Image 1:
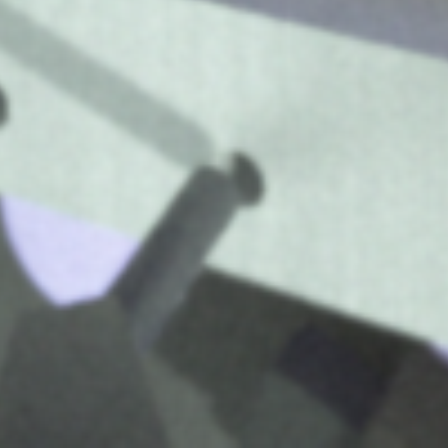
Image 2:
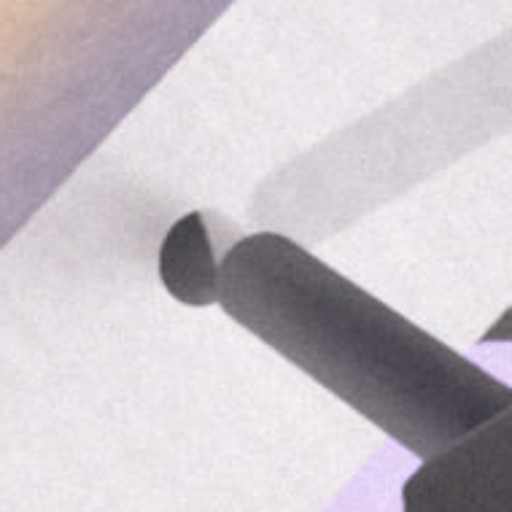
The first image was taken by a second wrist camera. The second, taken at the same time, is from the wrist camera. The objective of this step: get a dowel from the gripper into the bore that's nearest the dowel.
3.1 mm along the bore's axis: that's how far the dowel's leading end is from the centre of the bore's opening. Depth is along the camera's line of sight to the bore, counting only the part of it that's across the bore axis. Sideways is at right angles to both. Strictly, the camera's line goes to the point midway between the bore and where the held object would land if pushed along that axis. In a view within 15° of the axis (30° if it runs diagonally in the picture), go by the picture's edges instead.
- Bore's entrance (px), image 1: (238, 179)
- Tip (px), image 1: (214, 191)
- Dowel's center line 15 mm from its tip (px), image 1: (134, 307)
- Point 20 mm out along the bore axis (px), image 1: (104, 329)
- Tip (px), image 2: (256, 276)
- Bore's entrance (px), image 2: (203, 257)
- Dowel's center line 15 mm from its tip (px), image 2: (446, 410)
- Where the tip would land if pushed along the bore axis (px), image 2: (217, 257)
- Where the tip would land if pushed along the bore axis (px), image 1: (233, 171)
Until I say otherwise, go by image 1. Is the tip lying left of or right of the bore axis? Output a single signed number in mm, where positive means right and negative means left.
-0.7
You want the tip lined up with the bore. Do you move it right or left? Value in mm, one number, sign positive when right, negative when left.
0.7
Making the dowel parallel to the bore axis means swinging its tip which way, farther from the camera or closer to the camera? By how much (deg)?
Closer, 5°
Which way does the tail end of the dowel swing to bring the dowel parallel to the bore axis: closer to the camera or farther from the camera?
Farther
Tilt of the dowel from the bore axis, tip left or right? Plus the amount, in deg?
Left, 4°
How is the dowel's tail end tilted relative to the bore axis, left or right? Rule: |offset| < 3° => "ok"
Right
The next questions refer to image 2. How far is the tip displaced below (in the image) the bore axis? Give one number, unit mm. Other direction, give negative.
-0.3
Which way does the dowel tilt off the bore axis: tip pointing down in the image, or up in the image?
Up
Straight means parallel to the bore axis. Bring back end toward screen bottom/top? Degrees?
Toward screen top, 6°
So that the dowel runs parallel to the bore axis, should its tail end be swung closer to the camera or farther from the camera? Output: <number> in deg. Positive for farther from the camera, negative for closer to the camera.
1
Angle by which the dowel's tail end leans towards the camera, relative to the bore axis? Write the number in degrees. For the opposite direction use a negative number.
1
